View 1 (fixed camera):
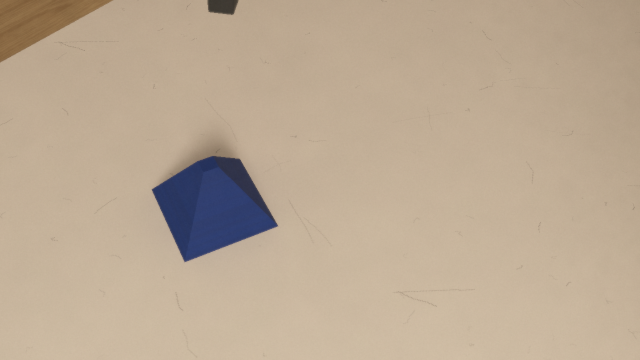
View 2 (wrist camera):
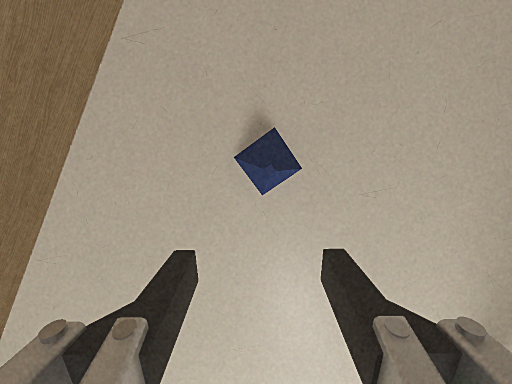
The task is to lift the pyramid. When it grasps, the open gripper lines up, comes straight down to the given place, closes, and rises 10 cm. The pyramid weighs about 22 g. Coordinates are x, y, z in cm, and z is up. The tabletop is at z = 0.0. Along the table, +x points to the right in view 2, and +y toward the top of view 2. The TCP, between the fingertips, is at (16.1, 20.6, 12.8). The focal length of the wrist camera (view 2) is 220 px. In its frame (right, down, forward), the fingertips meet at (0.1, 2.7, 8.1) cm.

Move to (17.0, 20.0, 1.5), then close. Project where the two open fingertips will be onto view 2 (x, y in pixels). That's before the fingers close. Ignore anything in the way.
(242, 189) and (295, 188)

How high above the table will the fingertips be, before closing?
1.5 cm

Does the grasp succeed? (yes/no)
no

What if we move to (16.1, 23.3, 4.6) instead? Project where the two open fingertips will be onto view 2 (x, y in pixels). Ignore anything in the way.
(225, 156) and (291, 155)

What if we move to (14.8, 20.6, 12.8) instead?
(161, 266) and (285, 265)
